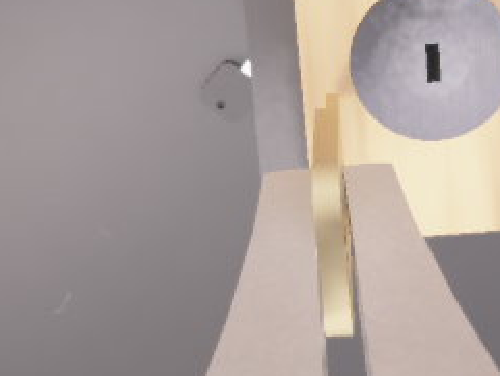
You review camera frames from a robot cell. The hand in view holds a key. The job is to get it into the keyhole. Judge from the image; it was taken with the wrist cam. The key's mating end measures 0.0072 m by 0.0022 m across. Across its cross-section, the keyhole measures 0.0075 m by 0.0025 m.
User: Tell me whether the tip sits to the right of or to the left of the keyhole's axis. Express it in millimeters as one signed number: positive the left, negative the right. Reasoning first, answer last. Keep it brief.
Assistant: Tip at x=333, y=104, keyhole at x=433, y=62
Gap along the axis ≈ 1.2 mm
Pushed straight in, it lands at x=333, y=101
Its miss has a component of 107.0 px to the left
Scale that way ≈ 5.44 px/mm
Offset = 107.0 / 5.44 = 19.7 mm
Answer: 19.7
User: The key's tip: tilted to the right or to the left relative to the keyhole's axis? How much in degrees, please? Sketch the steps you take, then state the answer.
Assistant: Tip at x=333, y=104
30 mm back along its center line: x=333, y=212
If it were straight, that would be at x=348, y=211
The difference has a component of 14.6 px to the left
At about 7.52 px/mm, that's 14.6 / 7.52 = 1.9 mm
Its rear end leans asin(1.9 / 30) = 4° that way, so its tip points to the right
Answer: right, 4°
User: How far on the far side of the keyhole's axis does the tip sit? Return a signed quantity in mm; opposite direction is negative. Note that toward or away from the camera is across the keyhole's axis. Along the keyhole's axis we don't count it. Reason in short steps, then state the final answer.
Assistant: Tip at x=333, y=104, keyhole at x=433, y=62
Gap along the axis ≈ 1.2 mm
Pushed straight in, it lands at x=333, y=101
Its miss has a component of 6.3 px further from the camera
Scale that way ≈ 5.21 px/mm
Offset = 6.3 / 5.21 = 1.2 mm
Answer: 1.2
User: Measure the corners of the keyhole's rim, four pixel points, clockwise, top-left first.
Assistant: x=425, y=43, x=438, y=42, x=441, y=81, x=427, y=82
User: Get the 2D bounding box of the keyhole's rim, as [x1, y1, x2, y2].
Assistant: [425, 42, 441, 82]
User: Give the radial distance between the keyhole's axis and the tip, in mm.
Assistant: 19.7 mm
